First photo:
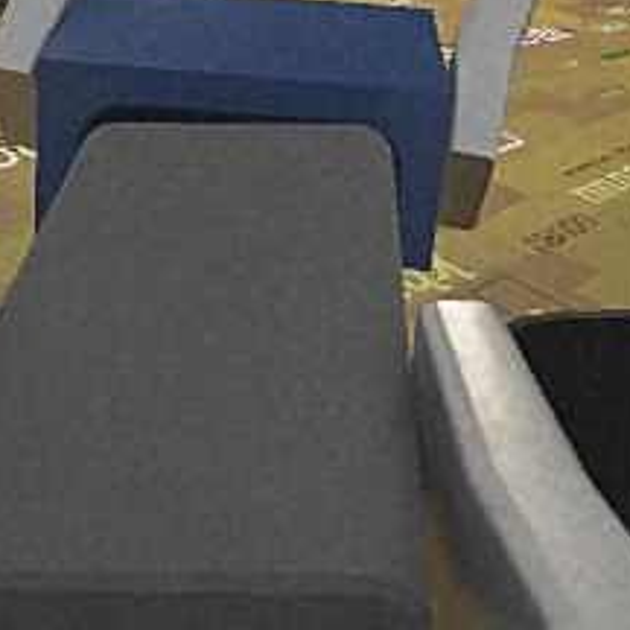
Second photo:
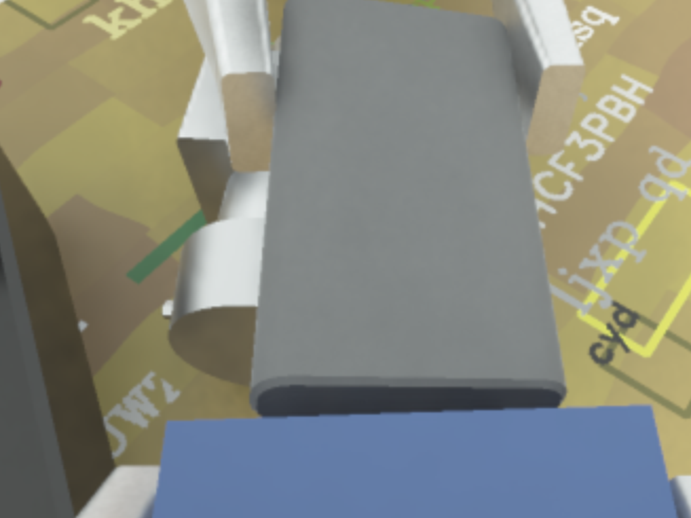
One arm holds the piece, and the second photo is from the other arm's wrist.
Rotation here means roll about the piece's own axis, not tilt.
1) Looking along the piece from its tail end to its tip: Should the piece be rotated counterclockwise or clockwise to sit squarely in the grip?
Clockwise

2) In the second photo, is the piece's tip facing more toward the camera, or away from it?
Toward

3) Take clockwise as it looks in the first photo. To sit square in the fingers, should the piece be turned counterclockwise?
No

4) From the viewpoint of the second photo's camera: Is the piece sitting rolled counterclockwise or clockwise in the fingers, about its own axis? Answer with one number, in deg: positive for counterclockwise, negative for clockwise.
-5
